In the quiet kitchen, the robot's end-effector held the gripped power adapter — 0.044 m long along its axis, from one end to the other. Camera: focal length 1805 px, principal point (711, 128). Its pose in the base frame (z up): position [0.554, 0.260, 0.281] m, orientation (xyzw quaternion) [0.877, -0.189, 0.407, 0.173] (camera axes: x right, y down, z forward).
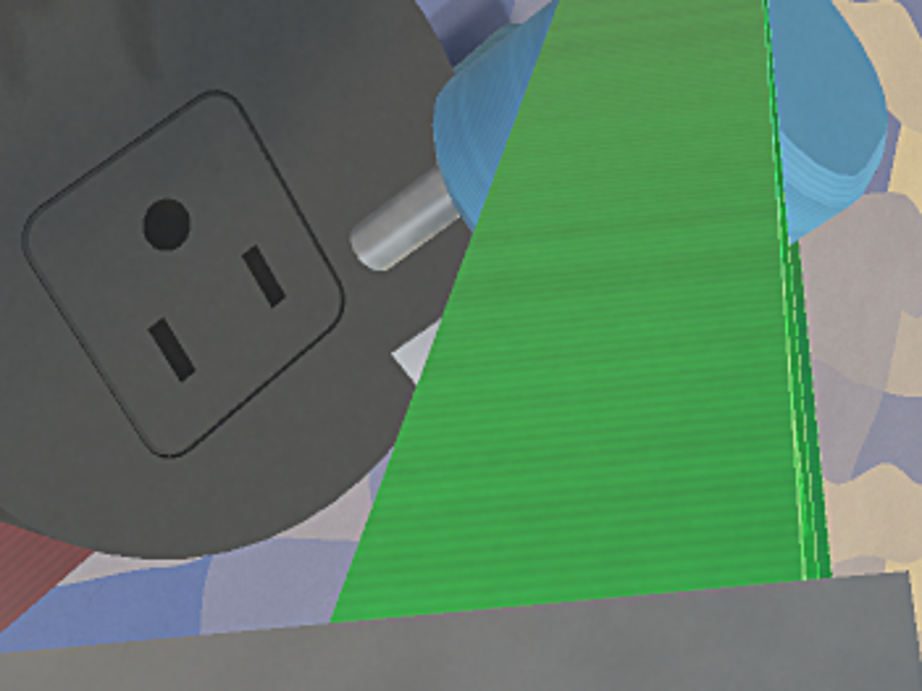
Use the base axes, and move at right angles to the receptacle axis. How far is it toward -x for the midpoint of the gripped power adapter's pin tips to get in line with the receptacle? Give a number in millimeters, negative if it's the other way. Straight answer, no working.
-0.6
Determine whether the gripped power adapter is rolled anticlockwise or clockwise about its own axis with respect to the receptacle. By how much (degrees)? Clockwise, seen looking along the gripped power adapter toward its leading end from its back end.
5° clockwise
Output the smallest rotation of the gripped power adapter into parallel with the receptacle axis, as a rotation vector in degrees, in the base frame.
[22, -25, 5]
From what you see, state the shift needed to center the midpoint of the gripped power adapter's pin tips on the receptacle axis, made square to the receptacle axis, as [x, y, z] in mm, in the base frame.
[0.6, 0.5, -0.1]
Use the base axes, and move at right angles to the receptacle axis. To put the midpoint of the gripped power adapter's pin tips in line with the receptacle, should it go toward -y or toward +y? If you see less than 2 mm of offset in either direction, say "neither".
neither
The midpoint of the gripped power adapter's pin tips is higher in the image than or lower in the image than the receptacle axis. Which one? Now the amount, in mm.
0.8 mm lower
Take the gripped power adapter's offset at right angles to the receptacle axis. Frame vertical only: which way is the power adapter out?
Toward the bottom
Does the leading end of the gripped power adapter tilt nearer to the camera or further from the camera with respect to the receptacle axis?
Nearer
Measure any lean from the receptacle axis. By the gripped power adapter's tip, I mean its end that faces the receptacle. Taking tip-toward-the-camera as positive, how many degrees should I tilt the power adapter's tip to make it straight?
-8 degrees
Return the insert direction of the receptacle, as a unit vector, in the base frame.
[0.01, -0.18, -0.98]
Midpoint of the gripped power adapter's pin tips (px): (409, 301)
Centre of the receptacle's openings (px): (195, 272)
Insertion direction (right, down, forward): [-0.72, 0.00, 0.69]
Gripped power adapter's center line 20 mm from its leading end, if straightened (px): (560, 317)
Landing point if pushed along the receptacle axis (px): (192, 279)
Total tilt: 33°
